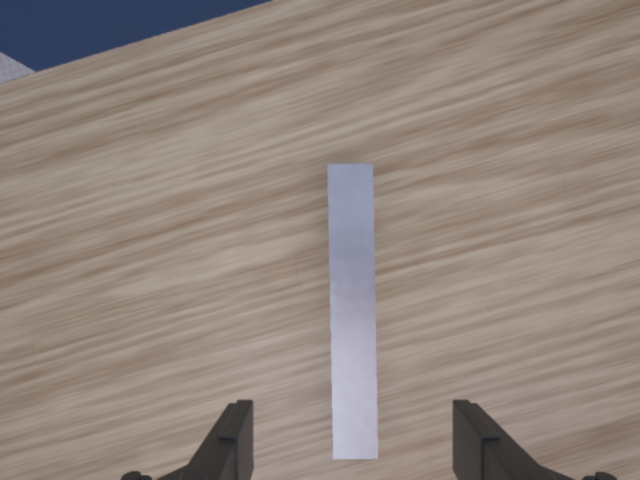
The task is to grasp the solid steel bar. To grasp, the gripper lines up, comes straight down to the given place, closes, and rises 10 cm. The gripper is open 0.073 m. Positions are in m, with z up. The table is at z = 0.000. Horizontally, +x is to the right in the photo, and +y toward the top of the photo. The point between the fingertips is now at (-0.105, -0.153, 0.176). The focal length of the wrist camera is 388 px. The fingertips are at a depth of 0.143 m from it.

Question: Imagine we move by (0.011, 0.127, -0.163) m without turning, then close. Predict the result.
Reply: It swings in the fingers, since they grip too far from its center of mass.

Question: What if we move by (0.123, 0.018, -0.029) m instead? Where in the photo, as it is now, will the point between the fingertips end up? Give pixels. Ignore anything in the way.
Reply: (627, 361)

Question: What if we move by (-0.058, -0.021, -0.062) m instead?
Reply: (235, 413)
